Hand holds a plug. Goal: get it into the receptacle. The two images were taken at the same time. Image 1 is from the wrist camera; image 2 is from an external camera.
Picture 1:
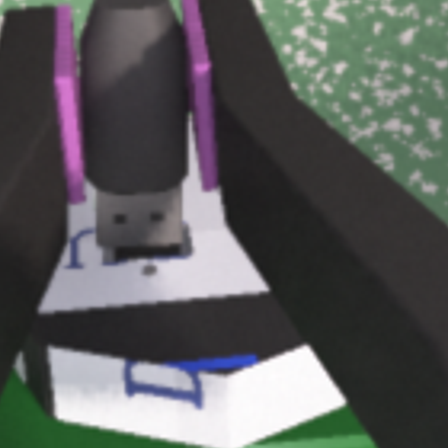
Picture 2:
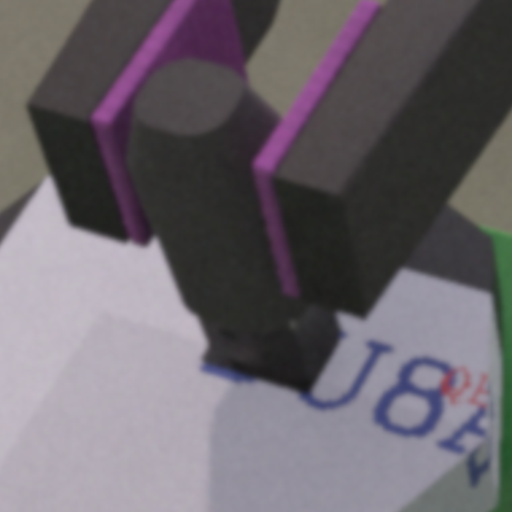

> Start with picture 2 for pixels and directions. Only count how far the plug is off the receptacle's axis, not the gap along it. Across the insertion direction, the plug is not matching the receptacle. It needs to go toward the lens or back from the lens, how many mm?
Back from the lens, 0.6 mm.
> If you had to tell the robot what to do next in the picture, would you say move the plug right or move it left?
I'd say move it left.
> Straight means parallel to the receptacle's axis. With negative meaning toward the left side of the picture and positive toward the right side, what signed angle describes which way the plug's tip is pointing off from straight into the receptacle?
+2.5°
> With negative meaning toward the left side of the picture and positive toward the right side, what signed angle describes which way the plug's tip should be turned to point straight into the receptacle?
-2.5°
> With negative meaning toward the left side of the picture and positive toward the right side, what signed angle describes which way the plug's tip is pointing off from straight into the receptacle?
+2.5°
